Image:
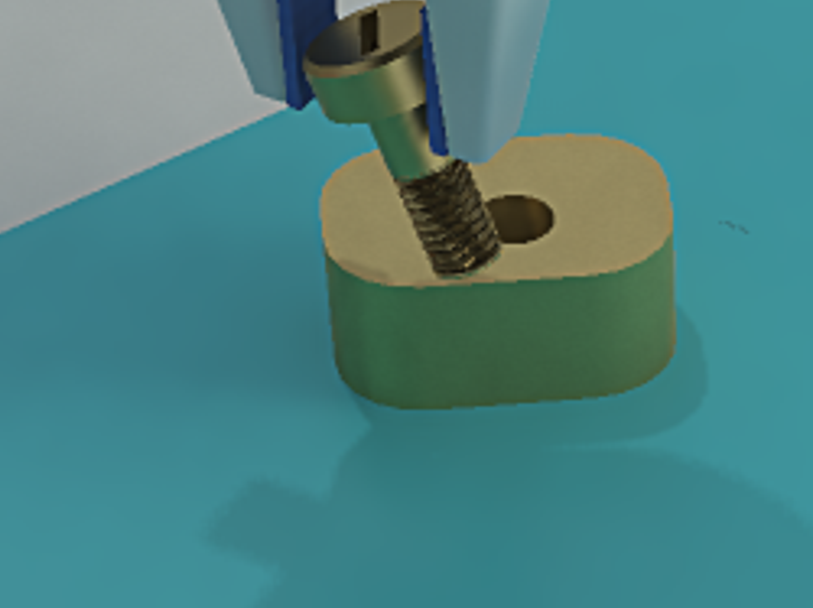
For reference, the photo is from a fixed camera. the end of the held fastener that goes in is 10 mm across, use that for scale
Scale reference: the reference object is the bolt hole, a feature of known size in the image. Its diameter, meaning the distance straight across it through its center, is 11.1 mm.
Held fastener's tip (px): (469, 261)
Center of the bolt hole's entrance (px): (513, 219)
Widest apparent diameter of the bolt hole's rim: 83 px
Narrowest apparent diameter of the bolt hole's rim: 49 px
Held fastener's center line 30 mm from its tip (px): (382, 62)
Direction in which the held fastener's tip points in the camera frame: [0.28, 0.79, 0.54]
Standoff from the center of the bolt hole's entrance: 4 mm
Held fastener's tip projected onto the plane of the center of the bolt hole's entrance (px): (470, 287)

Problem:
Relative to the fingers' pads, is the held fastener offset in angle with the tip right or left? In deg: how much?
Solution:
Right, 21°

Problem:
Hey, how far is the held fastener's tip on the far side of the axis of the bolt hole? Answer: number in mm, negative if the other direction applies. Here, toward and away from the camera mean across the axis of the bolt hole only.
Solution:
-14

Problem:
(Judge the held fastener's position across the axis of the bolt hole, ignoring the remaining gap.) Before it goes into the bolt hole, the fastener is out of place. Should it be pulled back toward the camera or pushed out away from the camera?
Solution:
Pushed out

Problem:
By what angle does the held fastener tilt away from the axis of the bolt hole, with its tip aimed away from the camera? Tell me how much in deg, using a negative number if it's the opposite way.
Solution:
-11

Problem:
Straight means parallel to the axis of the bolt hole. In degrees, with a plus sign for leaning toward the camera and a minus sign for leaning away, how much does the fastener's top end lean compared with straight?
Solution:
-11°
